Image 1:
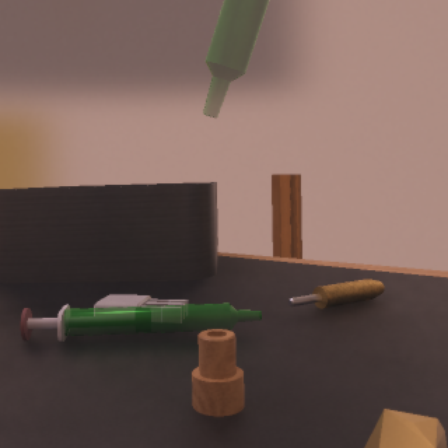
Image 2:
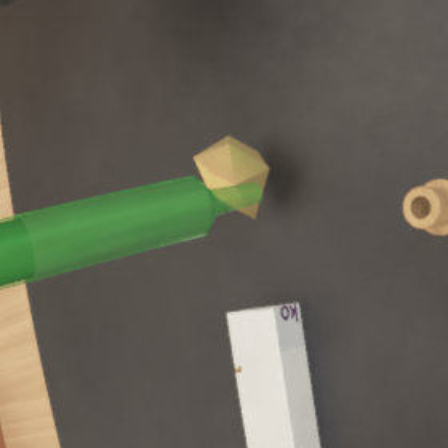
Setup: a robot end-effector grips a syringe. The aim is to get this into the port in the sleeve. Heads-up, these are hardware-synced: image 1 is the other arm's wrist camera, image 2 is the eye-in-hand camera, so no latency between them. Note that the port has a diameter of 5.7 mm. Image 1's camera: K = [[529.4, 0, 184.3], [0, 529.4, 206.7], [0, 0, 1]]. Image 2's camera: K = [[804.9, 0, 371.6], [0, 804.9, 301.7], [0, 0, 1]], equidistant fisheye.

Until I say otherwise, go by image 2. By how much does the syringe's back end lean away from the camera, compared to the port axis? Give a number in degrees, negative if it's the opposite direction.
19
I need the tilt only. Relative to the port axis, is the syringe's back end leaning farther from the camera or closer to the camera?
farther
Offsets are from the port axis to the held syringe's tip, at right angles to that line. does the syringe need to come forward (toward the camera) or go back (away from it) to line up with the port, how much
forward, 3.9 mm
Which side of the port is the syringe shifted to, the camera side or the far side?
The far side, 3.9 mm.
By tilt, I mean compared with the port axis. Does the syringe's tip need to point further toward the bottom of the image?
Yes
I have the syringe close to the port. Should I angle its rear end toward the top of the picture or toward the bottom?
Top
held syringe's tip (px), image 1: (209, 116)
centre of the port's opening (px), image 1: (216, 333)
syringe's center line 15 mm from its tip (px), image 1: (228, 58)
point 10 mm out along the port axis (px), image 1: (215, 297)
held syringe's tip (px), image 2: (256, 192)
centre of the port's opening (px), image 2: (420, 207)
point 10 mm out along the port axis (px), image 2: (401, 207)
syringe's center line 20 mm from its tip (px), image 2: (160, 214)
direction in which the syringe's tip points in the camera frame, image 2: [0.74, -0.26, 0.62]
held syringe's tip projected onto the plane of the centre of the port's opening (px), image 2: (406, 193)
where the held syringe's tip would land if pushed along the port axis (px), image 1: (215, 339)
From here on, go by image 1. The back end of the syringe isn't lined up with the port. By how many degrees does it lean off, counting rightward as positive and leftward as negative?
+19°
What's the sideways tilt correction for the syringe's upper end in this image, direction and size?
Left, 19°
